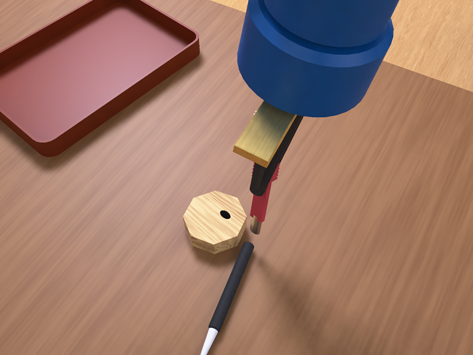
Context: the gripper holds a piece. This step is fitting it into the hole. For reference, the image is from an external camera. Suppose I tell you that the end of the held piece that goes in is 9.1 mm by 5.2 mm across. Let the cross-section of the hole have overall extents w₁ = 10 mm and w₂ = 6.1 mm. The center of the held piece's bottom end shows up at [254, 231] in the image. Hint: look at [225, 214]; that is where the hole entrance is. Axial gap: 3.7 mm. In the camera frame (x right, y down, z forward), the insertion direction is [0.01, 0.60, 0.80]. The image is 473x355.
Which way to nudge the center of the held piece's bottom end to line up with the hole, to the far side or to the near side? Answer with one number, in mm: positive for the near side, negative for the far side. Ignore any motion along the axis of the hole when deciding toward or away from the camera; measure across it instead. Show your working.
Tip at [254, 231], hole at [225, 214]
Gap along the axis ≈ 3.7 mm
Pushed straight in, it lands at [254, 233]
Its miss has a component of 19.1 px to the near side
Scale that way ≈ 1.11 px/mm
Offset = 19.1 / 1.11 = 17.2 mm
Answer: -17.2

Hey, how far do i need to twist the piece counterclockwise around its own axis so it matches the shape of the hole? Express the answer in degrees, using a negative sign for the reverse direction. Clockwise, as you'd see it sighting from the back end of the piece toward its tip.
-1

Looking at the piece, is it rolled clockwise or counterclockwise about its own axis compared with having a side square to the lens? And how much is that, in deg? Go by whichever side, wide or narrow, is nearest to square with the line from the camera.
clockwise, 35°

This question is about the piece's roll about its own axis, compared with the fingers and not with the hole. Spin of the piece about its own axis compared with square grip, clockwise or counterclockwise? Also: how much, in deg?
clockwise, 19°

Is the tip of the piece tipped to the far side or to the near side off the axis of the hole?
near side

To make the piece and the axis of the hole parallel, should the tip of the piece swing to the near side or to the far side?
far side

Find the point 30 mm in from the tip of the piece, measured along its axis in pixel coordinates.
[260, 200]

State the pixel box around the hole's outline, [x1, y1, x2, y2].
[219, 210, 230, 219]
